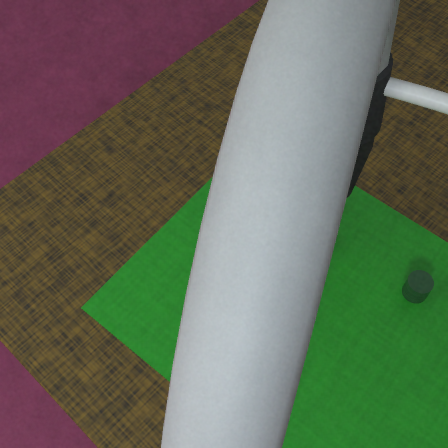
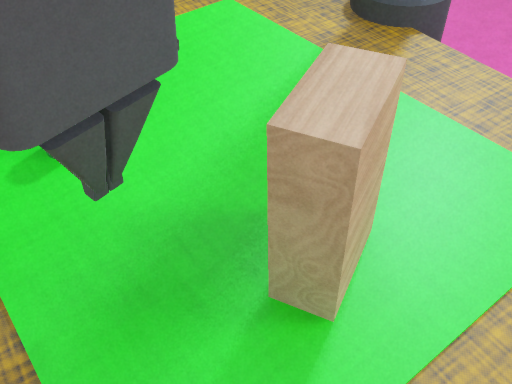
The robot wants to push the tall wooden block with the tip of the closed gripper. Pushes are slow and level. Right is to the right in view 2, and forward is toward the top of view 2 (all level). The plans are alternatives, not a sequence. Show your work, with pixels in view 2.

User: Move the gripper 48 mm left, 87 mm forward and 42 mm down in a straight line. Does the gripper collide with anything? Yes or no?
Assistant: Path of the gripper's tip: (104, 187) to (74, 141)
Height above the table: 48 mm to 6 mm
After 97 mm, a finger hits the cylinder at (67, 123).
Answer: Yes

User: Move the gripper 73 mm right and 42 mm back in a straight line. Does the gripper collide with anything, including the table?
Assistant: Path of the gripper's tip: (104, 187) to (269, 261)
Height above the table: 48 mm to 48 mm
After 50 mm, a finger hits the tall wooden block at (274, 124).
Answer: Yes

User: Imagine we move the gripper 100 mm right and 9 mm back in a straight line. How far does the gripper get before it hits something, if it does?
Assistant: Path of the gripper's tip: (104, 187) to (330, 197)
Height above the table: 48 mm to 48 mm
After 54 mm, a finger hits the tall wooden block at (299, 90).
Answer: About 54 mm
